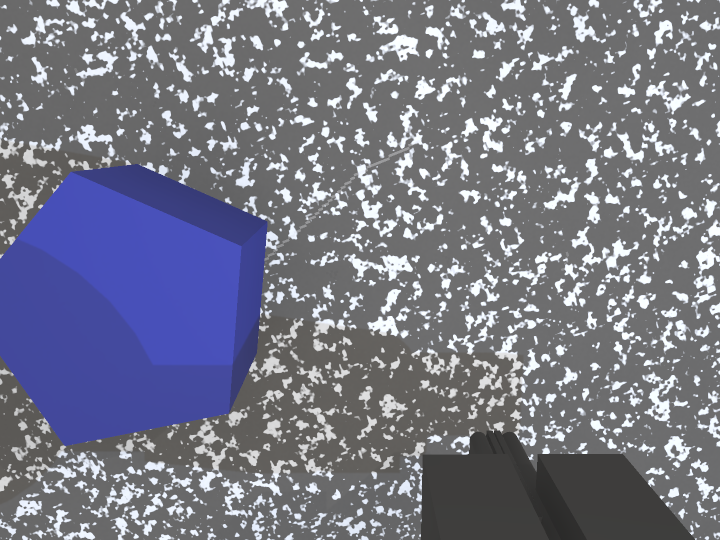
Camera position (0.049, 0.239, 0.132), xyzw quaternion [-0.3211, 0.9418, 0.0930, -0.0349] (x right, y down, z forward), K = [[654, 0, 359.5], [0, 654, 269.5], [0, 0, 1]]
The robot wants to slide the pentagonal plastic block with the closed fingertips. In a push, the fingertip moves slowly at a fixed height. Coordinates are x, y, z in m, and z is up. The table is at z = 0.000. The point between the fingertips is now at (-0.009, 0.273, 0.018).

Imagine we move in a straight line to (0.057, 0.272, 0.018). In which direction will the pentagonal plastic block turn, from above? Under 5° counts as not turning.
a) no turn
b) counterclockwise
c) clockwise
b
